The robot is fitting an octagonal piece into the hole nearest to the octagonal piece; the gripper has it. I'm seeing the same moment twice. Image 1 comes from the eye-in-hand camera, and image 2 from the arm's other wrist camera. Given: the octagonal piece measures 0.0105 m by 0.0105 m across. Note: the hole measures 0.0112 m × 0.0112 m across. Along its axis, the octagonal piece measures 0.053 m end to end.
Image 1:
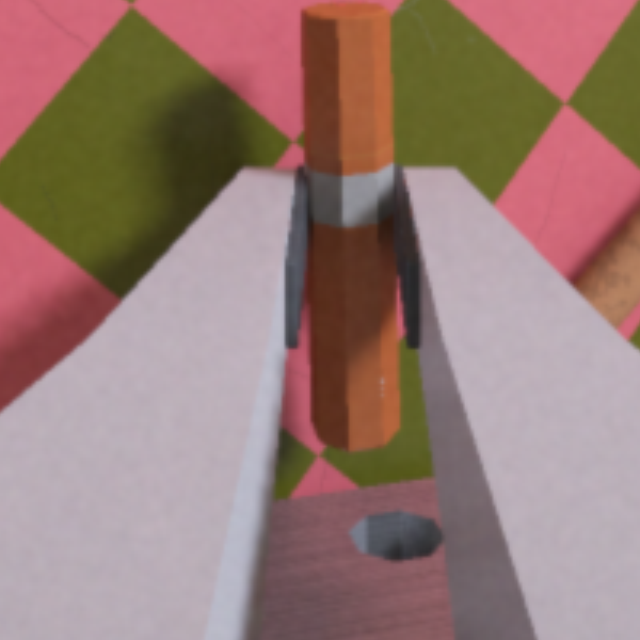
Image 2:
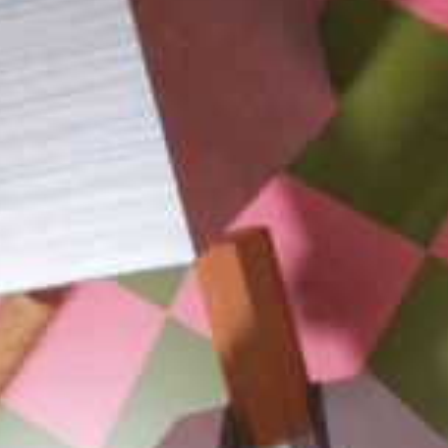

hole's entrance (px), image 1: (397, 535)
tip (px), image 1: (355, 428)
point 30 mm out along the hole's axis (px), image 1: (395, 283)
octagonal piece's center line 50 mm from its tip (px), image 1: (345, 34)
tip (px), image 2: (229, 235)
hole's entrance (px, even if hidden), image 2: (170, 162)
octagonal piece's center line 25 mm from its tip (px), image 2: (276, 411)
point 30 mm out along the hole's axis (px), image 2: (224, 370)
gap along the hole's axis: 12 mm
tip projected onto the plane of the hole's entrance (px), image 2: (207, 152)
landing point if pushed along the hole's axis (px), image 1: (356, 529)
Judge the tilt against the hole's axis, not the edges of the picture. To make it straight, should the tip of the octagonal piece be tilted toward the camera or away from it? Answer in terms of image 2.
The tip should be tilted 7.5° toward the camera.
